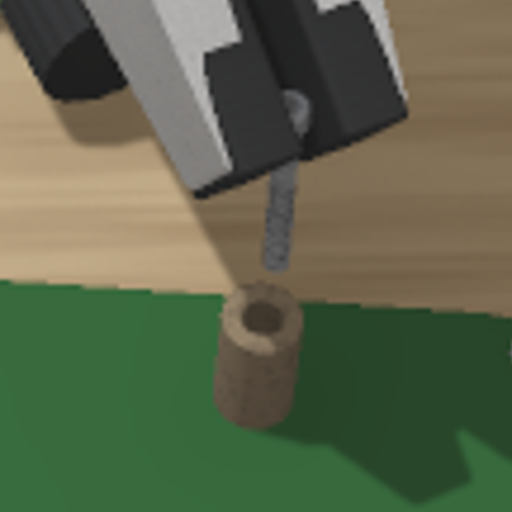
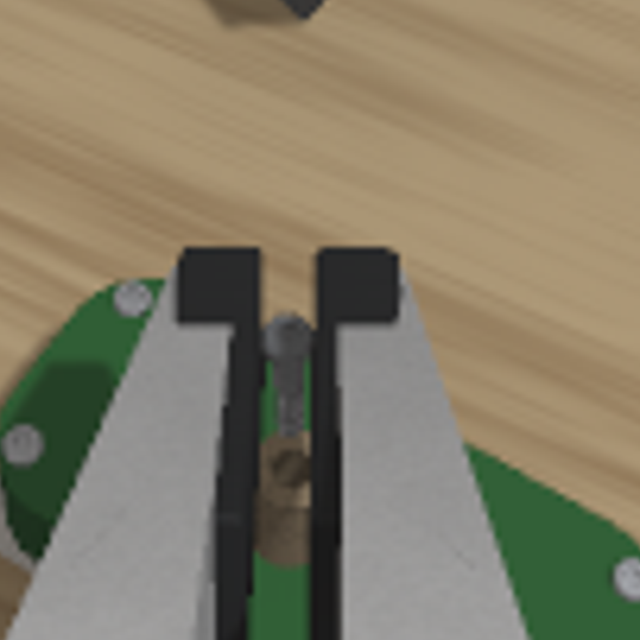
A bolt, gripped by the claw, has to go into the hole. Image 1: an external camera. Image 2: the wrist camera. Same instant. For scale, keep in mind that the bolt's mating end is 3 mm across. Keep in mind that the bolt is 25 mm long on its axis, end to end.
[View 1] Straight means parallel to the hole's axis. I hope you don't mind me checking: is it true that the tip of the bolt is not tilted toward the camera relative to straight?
No
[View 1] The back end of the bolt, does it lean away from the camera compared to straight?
Yes
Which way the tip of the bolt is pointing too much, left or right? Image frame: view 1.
It points too much to the right.
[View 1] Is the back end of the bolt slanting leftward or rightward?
It slants leftward.
